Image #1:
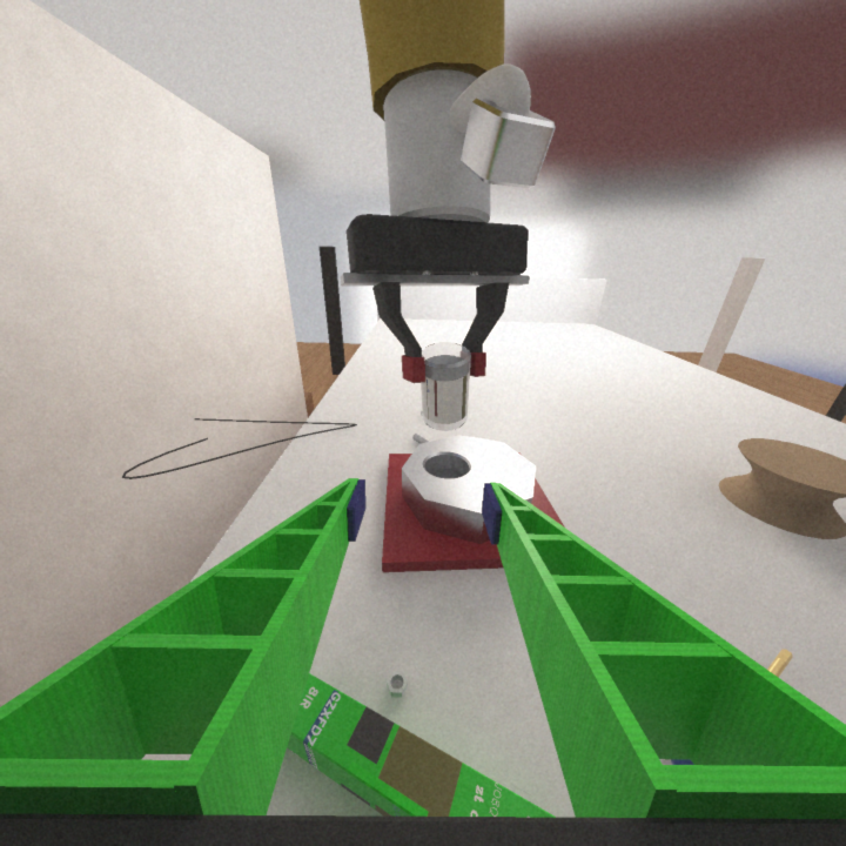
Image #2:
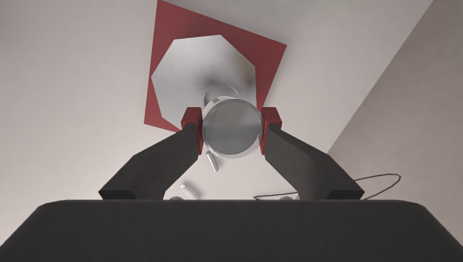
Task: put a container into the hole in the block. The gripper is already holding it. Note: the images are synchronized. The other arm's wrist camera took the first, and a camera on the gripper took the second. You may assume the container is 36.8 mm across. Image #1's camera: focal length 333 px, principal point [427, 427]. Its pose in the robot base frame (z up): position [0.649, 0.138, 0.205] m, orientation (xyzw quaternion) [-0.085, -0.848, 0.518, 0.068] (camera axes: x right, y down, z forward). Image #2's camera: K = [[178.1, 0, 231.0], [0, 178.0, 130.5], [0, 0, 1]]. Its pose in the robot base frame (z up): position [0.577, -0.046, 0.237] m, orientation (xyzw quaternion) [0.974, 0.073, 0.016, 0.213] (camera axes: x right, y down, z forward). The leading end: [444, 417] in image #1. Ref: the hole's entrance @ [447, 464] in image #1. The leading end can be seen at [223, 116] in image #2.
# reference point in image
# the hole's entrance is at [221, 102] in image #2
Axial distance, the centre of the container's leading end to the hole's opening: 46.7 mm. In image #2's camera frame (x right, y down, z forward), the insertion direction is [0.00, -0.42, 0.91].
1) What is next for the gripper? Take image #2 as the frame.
Tilt the container's rear end 6° to the left and 13° further from the camera, pivoting on its leading end. Move the container 4.6 mm to the left. Then slide it straight in.
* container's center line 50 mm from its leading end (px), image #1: [444, 364]
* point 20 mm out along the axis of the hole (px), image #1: [448, 445]
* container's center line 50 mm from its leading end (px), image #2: [232, 128]
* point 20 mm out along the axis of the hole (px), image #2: [220, 108]
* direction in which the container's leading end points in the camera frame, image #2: [-0.14, -0.22, 0.97]
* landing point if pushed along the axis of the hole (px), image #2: [225, 102]
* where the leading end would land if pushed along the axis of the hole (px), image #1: [442, 465]

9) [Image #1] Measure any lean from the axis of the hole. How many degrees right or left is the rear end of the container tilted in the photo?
2° left.

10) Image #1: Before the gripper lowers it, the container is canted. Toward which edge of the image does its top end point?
Left
